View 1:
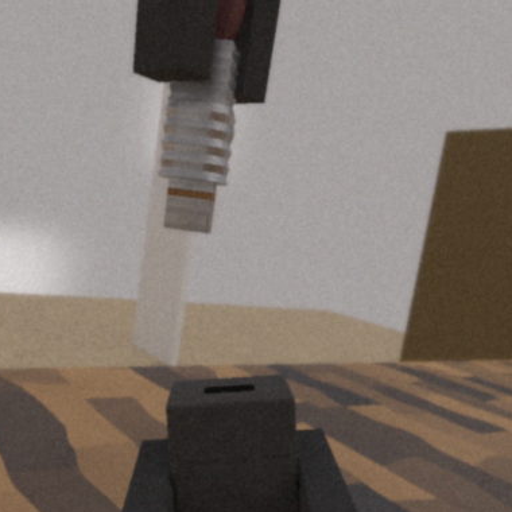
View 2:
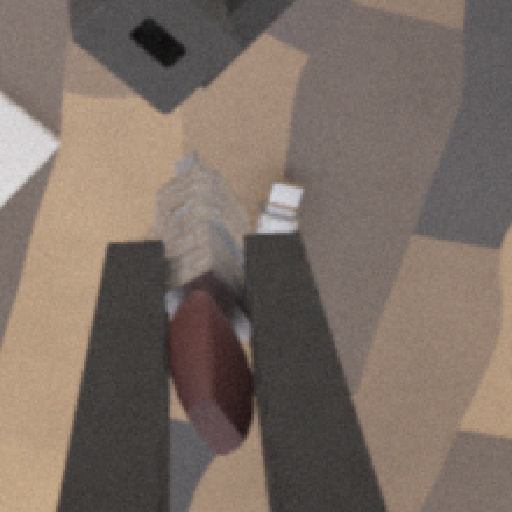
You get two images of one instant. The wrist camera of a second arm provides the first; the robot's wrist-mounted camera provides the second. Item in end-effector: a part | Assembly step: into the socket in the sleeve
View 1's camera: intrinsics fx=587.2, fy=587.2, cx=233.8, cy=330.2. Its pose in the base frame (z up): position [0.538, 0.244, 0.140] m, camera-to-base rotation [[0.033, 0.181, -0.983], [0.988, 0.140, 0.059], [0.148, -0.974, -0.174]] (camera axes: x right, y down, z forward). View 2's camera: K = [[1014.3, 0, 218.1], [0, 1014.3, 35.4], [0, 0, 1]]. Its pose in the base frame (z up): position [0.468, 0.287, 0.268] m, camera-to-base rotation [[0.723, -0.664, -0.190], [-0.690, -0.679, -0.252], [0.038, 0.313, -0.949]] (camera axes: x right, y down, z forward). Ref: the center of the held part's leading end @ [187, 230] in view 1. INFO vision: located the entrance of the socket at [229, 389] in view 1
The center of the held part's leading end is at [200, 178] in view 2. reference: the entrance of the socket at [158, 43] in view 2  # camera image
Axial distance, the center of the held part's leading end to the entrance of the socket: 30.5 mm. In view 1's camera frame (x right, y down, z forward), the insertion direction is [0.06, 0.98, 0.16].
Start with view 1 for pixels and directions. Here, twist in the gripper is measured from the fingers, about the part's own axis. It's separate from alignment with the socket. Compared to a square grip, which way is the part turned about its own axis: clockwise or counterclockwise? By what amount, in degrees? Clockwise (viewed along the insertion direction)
counterclockwise, 29 degrees

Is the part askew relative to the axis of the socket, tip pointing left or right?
left

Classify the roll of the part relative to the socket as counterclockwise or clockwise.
clockwise

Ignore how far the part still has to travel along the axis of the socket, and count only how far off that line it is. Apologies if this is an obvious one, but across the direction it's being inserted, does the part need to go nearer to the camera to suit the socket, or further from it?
nearer

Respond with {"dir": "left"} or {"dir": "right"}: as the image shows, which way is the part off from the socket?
{"dir": "left"}

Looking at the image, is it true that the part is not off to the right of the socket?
Yes

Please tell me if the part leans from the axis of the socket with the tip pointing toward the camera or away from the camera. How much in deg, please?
away, 1 degree

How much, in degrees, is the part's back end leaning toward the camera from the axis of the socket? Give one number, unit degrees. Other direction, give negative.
1
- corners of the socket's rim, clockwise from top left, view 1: [204, 387], [253, 384], [255, 390], [203, 394]
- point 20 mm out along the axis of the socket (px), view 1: [222, 285]
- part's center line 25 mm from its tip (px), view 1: [203, 92]
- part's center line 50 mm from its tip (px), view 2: [214, 419]
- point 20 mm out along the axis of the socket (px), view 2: [173, 106]
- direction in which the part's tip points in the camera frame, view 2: [-0.04, -0.33, 0.94]
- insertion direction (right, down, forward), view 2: [-0.17, -0.46, 0.87]
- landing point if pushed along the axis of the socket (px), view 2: [173, 73]
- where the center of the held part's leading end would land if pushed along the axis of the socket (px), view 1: [198, 387]

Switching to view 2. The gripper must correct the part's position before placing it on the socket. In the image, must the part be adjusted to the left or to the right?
To the left

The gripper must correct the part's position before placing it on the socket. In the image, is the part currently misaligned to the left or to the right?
To the right

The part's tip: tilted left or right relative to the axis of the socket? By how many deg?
right, 5 degrees

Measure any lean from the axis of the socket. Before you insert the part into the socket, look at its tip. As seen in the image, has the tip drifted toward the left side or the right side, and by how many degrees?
The right side, 5 degrees
